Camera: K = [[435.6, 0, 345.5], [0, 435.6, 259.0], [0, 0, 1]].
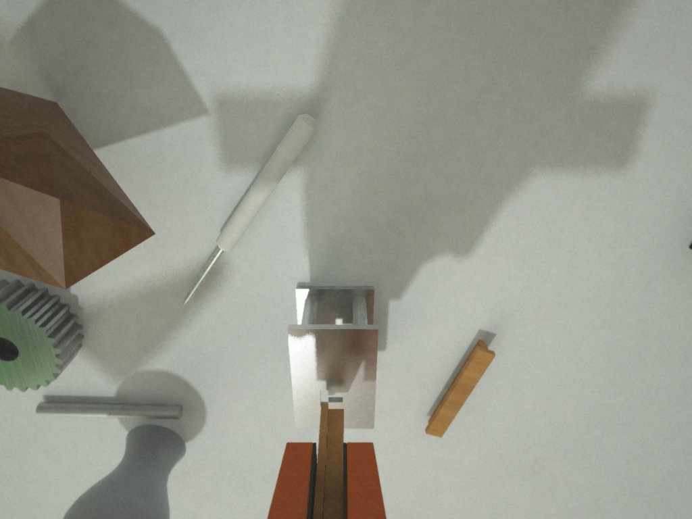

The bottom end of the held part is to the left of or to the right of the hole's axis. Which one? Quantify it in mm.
right, 0.6 mm

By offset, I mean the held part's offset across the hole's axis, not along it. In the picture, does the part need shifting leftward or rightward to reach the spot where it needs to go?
It needs shifting leftward.

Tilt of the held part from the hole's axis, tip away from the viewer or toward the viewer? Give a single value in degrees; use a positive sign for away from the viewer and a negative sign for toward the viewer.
2

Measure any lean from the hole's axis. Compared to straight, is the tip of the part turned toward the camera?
No

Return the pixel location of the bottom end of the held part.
[332, 411]

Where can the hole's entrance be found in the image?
[331, 398]

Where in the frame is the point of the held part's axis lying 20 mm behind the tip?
[330, 460]

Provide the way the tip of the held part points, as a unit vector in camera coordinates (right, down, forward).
[0.00, -0.43, 0.90]

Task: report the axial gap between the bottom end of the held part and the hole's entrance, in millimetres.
6.3 mm

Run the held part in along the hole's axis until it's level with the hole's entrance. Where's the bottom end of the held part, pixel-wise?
[333, 397]
